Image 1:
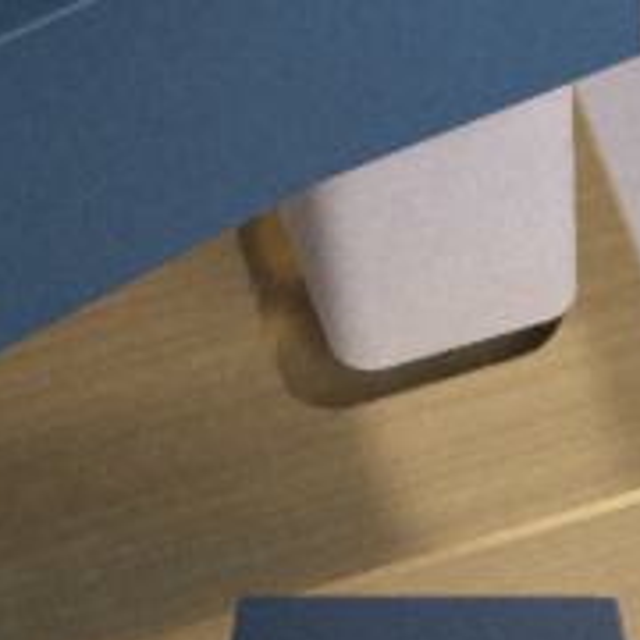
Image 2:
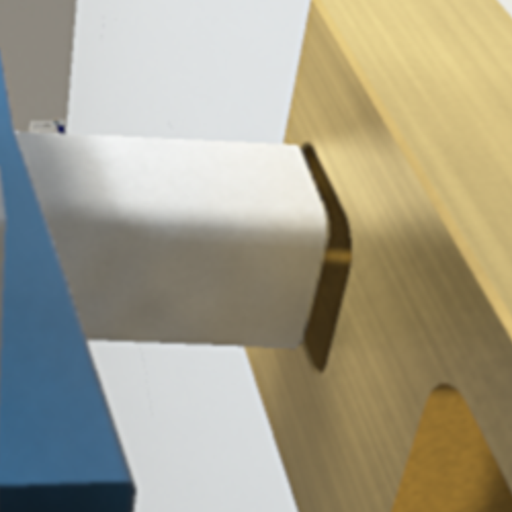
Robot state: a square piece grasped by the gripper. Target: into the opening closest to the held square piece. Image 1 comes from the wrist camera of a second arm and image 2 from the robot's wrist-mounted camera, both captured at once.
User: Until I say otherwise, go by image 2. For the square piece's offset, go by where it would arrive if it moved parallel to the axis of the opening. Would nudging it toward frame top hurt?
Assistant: Yes

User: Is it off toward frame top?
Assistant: Yes

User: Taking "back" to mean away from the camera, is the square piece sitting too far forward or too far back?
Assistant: too far back

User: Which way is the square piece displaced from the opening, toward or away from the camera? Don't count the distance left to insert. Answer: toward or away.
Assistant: away

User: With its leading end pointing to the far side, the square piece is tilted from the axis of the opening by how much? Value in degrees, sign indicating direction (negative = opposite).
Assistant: -2

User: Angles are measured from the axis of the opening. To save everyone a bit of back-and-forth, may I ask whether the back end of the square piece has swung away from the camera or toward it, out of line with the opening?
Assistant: Away

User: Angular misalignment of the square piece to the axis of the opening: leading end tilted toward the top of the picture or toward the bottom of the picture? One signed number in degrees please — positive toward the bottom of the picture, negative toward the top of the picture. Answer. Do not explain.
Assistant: +3

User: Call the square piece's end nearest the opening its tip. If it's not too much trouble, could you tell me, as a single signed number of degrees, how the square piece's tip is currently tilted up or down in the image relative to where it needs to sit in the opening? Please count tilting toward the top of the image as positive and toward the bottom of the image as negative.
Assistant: -3°
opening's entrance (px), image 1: [397, 265]
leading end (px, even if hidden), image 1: [426, 246]
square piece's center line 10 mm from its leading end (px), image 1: [417, 166]
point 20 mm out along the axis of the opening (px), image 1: [359, 98]
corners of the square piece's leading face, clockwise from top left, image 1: [275, 185], [502, 121], [580, 309], [347, 377]
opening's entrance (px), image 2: [311, 257]
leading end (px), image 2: [298, 246]
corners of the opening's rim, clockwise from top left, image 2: [303, 129], [356, 238], [319, 388], [275, 272]
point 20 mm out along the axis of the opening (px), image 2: [159, 259]
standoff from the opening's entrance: 1.0 mm
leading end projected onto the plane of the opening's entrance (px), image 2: [306, 245]
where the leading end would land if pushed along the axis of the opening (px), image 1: [428, 254]

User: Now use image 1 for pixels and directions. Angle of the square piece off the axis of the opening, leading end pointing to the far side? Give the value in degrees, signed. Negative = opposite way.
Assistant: +1
